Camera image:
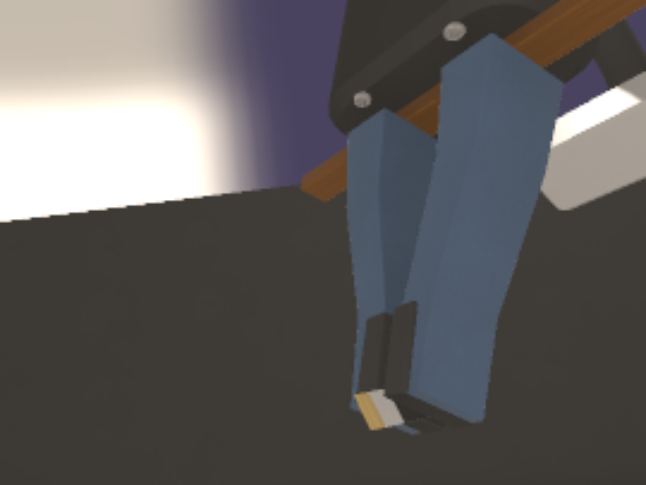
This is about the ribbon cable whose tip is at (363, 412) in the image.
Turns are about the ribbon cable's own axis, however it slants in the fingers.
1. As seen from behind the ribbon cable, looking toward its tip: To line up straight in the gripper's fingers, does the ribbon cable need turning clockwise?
no
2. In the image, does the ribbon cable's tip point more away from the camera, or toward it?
toward
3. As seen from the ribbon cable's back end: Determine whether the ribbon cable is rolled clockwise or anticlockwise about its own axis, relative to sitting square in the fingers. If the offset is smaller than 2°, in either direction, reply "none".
clockwise
